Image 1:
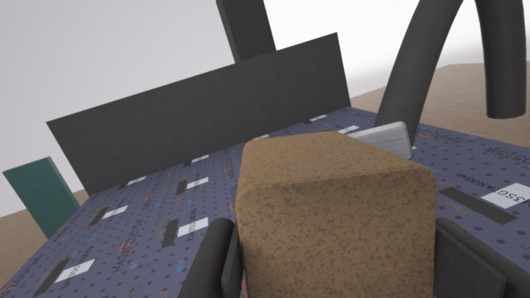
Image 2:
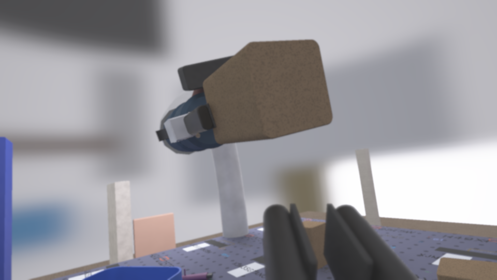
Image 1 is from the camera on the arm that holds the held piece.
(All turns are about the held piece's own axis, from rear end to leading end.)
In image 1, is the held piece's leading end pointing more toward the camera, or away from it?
away
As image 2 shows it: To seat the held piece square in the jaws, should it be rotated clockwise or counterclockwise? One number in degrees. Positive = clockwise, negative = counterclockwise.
-6.2
